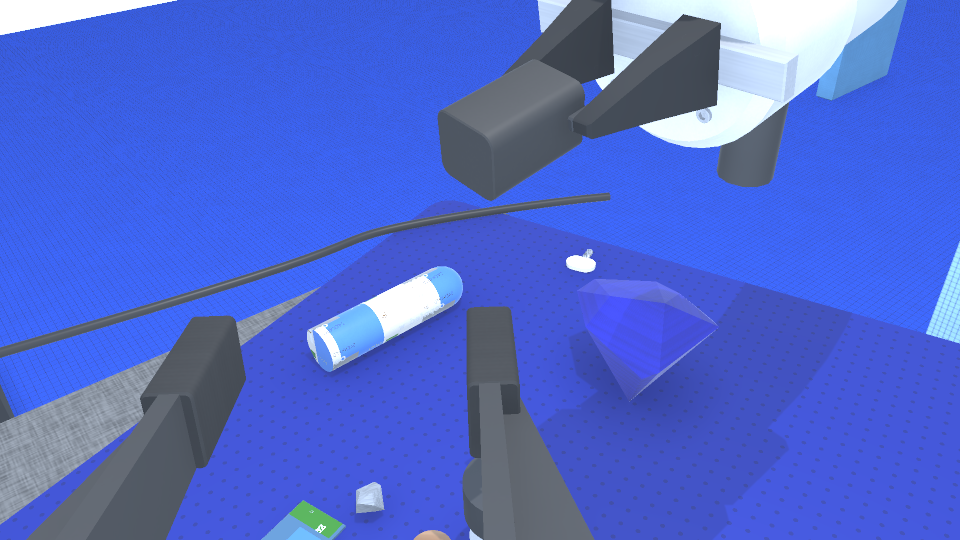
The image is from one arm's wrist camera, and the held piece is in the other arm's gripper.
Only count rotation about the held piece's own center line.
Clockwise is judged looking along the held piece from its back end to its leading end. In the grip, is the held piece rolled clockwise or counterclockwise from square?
counterclockwise
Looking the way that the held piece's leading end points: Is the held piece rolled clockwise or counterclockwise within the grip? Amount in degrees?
counterclockwise, 8 deg
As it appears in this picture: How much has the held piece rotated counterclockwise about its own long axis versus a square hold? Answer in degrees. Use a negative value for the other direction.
-8
